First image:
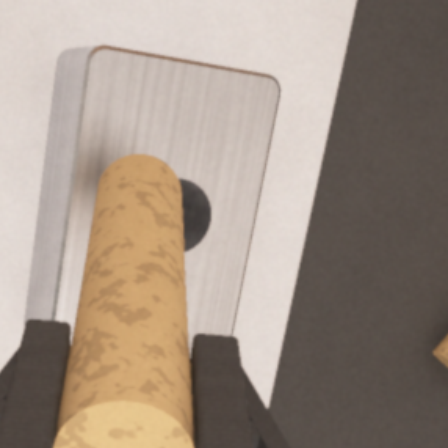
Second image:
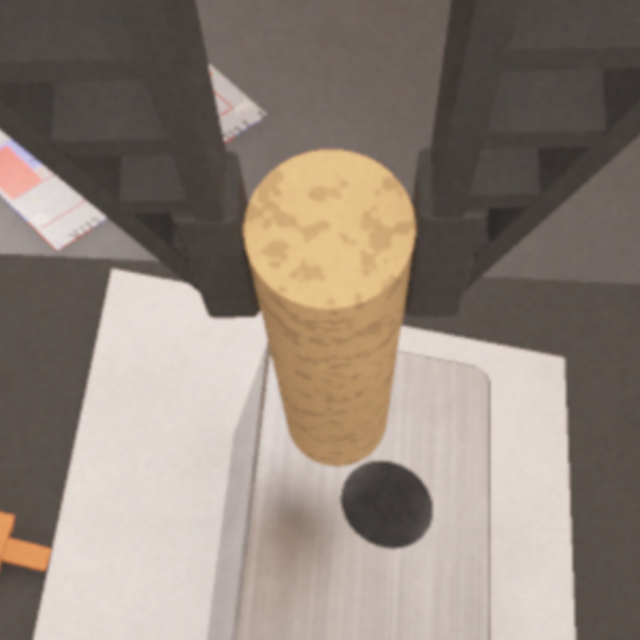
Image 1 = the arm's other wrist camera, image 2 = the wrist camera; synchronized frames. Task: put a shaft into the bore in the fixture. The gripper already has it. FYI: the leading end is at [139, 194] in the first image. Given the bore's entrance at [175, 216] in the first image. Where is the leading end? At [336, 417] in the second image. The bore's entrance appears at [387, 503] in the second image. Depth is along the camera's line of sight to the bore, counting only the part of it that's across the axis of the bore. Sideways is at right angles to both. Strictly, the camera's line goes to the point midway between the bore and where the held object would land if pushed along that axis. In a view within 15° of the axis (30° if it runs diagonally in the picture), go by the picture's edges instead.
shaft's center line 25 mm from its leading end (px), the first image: [136, 239]
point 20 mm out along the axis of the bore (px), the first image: [199, 230]
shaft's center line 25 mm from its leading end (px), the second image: [335, 384]
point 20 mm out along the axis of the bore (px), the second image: [415, 463]
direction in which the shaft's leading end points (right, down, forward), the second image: [0.06, 0.26, 0.96]
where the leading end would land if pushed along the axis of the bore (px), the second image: [313, 461]
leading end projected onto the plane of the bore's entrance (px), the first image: [119, 183]
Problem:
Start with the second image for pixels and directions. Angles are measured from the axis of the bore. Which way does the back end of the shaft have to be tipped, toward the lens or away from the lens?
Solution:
Away from the lens
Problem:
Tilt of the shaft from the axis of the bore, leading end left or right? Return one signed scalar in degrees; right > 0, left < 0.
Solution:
5
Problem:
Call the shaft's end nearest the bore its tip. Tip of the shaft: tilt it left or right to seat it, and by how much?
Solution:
Left by 5°
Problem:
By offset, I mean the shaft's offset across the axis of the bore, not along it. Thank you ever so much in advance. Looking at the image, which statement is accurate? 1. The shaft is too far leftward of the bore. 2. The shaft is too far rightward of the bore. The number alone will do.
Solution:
1
